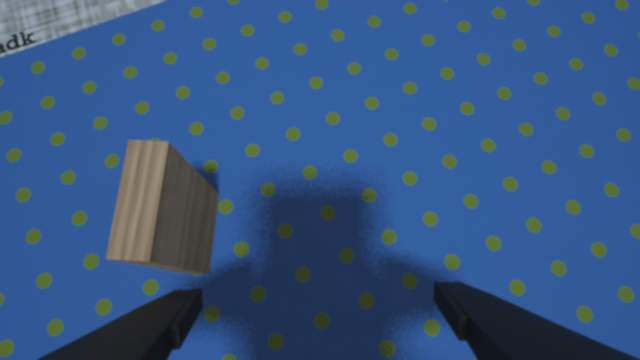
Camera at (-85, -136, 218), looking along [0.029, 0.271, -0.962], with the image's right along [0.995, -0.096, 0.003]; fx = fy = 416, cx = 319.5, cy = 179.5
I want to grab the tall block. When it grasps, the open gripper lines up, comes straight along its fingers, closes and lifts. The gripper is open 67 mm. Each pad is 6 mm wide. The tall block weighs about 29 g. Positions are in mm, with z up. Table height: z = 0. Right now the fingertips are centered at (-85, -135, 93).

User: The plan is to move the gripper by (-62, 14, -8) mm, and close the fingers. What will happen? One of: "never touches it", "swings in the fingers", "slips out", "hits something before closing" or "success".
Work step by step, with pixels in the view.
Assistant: Open fingertips: (8, 271) and (223, 265)
Their height above the table: 85 mm
Way in: clear.
Between the pads: nothing. They close 7 mm short of it.
Answer: never touches it

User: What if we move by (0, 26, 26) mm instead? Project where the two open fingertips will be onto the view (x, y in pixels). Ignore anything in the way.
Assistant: (172, 188) and (443, 181)

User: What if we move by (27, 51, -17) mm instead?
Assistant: (287, 144) and (470, 139)

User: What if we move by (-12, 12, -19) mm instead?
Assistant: (181, 265) and (377, 259)

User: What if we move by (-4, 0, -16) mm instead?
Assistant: (204, 299) and (409, 293)
